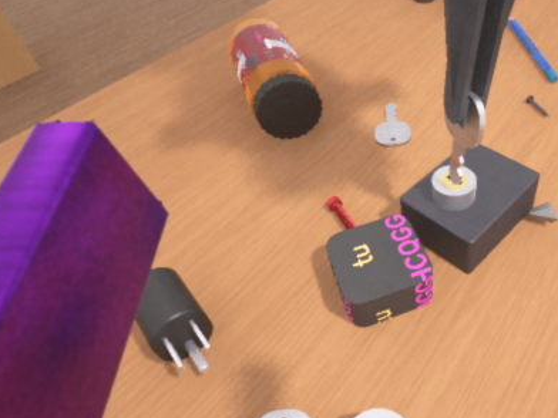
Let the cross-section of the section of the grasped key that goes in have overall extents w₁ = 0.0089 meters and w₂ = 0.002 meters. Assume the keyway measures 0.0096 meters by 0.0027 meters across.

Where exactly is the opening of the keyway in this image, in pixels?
x=454, y=180
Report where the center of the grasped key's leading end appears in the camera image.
x=454, y=183
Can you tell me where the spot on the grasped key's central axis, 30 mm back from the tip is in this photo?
x=461, y=133
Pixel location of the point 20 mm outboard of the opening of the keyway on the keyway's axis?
x=455, y=151
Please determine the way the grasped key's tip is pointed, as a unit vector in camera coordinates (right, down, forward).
[-0.03, 0.76, 0.65]
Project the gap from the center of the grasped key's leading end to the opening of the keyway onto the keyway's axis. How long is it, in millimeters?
7 mm
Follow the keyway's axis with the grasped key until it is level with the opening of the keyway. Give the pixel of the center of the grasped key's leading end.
x=454, y=192
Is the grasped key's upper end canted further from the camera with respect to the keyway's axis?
yes
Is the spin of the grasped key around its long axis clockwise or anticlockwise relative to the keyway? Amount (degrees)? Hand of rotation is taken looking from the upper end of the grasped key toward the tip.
Can't tell exactly from this view: somewhere between 25 degrees clockwise and 4 degrees anticlockwise. A closer look or another angle would help.
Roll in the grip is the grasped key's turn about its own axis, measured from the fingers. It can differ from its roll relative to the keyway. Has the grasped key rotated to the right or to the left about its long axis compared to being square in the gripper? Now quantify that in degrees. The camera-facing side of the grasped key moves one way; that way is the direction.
Unclear from this view: probably between 5 degrees left and 25 degrees right. A closer look or another angle would help.
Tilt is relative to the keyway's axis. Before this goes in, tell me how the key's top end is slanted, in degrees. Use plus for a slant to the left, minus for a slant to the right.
-4°
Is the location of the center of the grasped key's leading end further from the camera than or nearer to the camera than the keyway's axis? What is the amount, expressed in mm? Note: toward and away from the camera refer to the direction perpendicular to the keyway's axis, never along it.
nearer, 9 mm
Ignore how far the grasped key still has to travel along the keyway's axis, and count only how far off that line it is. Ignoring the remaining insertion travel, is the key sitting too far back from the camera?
No.
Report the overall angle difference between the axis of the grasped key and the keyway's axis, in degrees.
7 degrees
